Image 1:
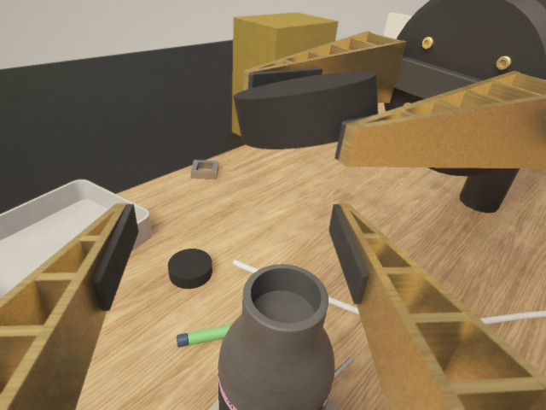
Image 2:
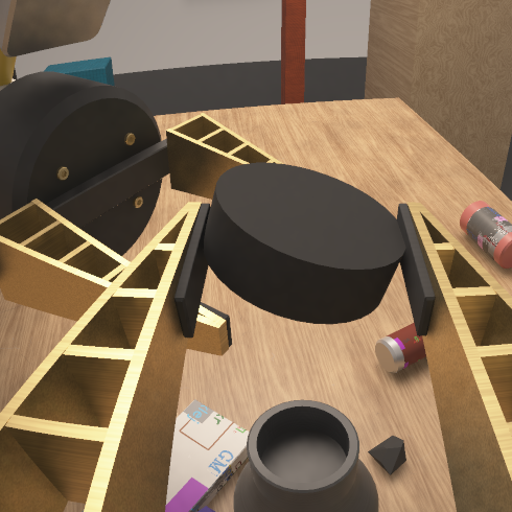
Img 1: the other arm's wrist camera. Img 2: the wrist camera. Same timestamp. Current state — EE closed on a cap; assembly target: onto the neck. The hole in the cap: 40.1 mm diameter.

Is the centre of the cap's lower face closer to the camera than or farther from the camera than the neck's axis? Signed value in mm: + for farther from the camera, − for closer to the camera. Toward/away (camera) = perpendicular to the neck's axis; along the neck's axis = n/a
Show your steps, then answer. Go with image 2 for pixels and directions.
Image 2: lower end at [295, 260], neck at [302, 442]
Image 1: lower end at [308, 129], neck at [285, 293]
Let g be the gap along the axis, d the offset away from image 2's camera, and s the offset to the right in image 2
s ≈ -0.4 mm
In image 2 it looks 41.0 mm out along the axis: 0.52 g + 0.85 d = 41.0
In image 1 it looks 51.7 mm out along the axis: 0.67 g - 0.51 d + 0.54 s = 51.7
Solving: g = 77.9 mm, d = 0.6 mm
=> 0.6
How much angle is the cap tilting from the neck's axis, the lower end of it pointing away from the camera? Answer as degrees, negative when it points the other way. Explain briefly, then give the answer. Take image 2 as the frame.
Lower end at [295, 260]
10 mm back along its center line: [308, 224]
If it were straight, that would be at [294, 224]
The difference has a component of 1.9 px farther from the camera
At about 2.53 px/mm, that's 1.9 / 2.53 = 0.8 mm
Its rear end leans asin(0.8 / 10) = 5° that way, so its lower end points closer to the camera
=> -5
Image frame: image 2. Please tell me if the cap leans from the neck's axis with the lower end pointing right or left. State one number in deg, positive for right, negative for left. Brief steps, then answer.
Lower end at [295, 260]
10 mm back along its center line: [308, 224]
If it were straight, that would be at [294, 224]
The difference has a component of 13.4 px right
At about 4.55 px/mm, that's 13.4 / 4.55 = 2.9 mm
Its rear end leans asin(2.9 / 10) = 17° that way, so its lower end points left
=> -17
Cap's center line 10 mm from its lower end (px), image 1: [304, 97]
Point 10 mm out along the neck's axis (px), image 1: [288, 277]
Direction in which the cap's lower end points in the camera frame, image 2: [-0.34, 0.86, 0.39]
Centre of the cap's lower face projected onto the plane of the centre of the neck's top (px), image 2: [301, 441]
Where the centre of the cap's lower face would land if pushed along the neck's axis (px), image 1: [285, 294]
